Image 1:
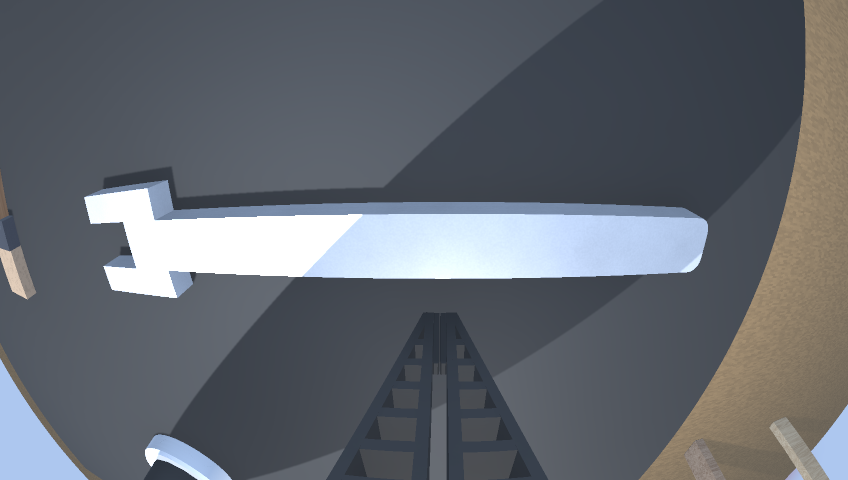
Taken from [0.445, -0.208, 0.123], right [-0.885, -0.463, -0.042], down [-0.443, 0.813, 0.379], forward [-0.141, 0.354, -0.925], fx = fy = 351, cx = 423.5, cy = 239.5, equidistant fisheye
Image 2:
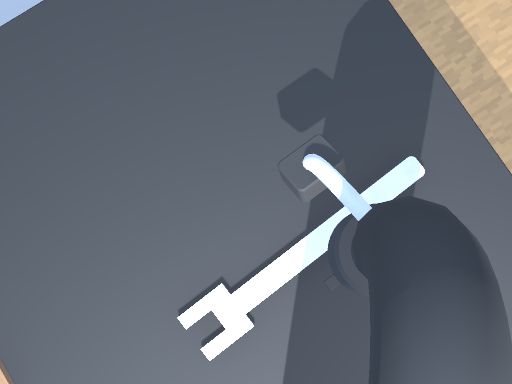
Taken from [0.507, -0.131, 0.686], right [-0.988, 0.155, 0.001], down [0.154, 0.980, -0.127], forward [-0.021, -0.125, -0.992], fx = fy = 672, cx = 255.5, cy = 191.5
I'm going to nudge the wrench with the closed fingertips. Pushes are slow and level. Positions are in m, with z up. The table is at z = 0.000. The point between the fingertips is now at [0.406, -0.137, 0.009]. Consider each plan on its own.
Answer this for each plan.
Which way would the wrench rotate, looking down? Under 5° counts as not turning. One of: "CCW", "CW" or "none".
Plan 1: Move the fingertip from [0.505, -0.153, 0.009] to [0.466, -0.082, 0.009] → CCW
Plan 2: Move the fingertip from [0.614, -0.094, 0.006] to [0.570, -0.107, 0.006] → none
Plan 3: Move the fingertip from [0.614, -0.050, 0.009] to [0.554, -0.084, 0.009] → none
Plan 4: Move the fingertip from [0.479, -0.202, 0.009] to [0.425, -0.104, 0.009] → CW
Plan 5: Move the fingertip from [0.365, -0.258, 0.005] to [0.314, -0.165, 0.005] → CW
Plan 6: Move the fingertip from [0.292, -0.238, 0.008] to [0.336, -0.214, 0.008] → none
